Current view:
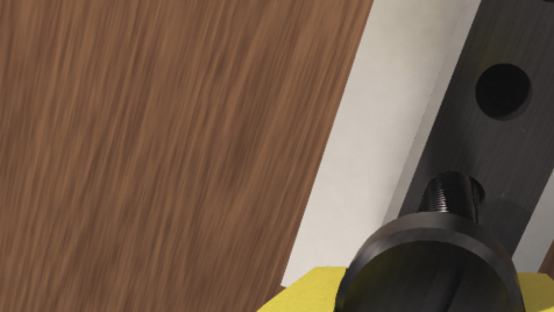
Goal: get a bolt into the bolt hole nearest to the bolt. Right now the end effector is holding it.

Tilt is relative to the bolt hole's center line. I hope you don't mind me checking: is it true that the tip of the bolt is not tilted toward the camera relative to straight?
Yes
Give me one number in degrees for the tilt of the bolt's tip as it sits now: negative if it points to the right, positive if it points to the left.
-2°
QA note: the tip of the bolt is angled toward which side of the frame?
Right
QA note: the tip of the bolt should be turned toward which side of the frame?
Left
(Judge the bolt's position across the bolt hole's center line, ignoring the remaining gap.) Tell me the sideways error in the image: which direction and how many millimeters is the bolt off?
Left, 2.1 mm
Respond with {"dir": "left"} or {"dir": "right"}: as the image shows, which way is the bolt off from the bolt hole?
{"dir": "left"}
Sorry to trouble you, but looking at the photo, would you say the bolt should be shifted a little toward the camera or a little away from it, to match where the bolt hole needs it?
away
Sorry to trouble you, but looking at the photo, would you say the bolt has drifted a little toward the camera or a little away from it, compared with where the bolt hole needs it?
toward
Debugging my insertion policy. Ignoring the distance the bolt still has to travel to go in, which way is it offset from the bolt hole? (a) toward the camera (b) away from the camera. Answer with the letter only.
a
